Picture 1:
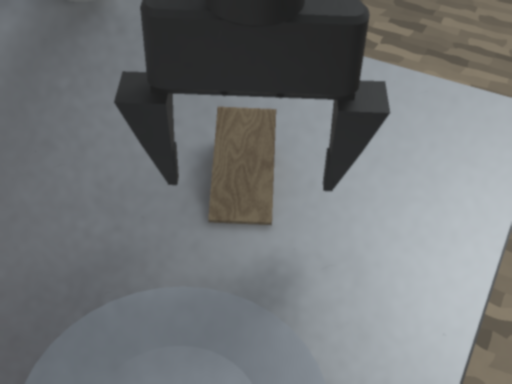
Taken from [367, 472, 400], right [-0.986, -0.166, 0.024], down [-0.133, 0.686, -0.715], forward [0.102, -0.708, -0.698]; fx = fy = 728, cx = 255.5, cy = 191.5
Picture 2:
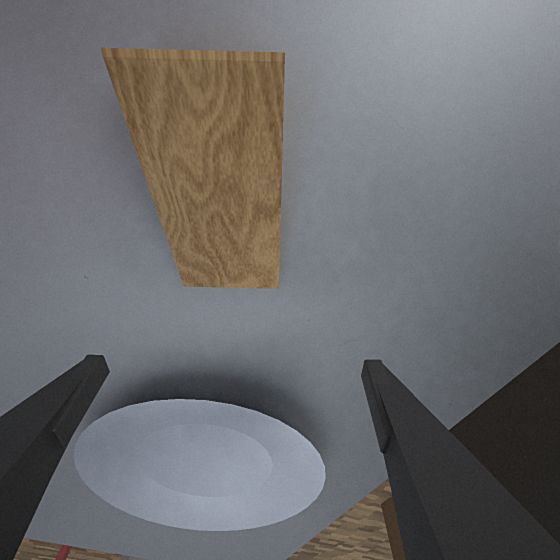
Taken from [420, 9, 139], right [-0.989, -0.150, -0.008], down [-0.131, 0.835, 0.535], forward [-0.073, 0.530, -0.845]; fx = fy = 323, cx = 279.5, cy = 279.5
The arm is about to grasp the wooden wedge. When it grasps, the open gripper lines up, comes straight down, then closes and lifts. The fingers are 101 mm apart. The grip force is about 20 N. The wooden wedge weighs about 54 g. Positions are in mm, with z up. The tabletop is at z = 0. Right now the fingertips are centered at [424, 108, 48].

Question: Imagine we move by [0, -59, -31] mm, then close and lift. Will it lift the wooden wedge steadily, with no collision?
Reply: Yes.
